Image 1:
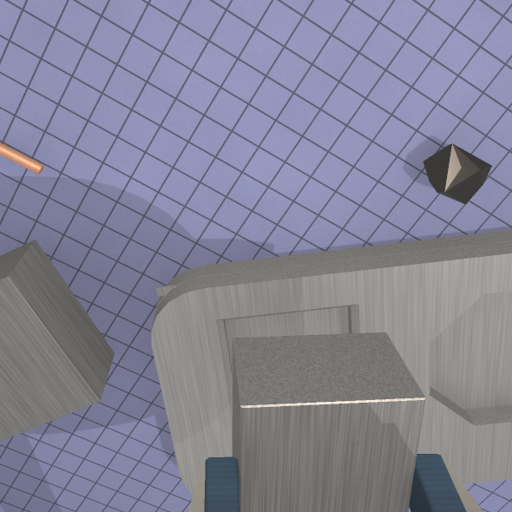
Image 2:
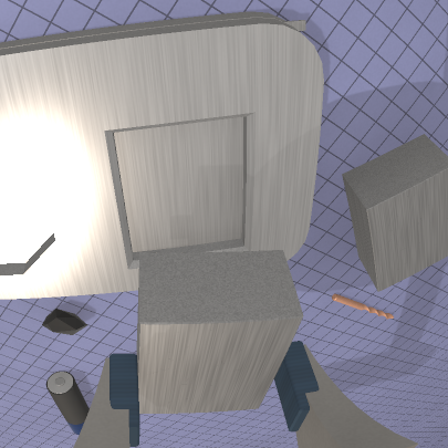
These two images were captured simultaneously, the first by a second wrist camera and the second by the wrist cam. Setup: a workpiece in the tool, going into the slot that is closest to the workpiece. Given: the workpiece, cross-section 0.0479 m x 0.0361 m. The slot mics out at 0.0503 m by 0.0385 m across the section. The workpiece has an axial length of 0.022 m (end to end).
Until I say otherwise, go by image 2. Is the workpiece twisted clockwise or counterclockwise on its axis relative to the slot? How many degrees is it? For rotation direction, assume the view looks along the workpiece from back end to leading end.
7° clockwise
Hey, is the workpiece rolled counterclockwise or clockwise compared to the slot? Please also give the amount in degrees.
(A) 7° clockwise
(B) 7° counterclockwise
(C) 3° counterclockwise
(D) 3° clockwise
A
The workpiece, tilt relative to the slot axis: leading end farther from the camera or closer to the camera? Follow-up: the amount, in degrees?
2° closer
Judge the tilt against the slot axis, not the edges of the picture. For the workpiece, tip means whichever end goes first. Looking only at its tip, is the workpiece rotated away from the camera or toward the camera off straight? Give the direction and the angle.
Toward the camera, 2°
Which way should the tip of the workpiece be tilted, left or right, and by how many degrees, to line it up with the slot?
Left, 3 degrees
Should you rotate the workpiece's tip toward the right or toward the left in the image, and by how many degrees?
Toward the left, 3°
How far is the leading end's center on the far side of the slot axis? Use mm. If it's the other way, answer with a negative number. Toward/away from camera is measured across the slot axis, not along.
17
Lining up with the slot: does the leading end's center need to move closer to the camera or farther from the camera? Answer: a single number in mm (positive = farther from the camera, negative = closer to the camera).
-17
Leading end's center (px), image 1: x=304, y=416
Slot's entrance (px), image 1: x=293, y=383
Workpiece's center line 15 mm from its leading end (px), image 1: x=319, y=469
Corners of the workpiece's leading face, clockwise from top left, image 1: x=232, y=337, x=385, y=331, x=367, y=486, x=231, y=493
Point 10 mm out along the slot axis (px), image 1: x=298, y=408
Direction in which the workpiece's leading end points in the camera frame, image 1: [-0.06, -0.31, 0.95]
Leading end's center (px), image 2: x=202, y=309
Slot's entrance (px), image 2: x=186, y=199
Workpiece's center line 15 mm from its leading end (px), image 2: x=207, y=354
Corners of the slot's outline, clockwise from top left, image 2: x=112, y=136, x=248, y=119, x=245, y=250, x=133, y=264
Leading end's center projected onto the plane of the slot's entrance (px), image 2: x=189, y=241
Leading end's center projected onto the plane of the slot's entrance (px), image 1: x=289, y=339
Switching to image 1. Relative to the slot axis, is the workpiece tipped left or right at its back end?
Right
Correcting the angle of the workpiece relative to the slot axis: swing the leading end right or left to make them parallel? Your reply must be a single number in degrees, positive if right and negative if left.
3
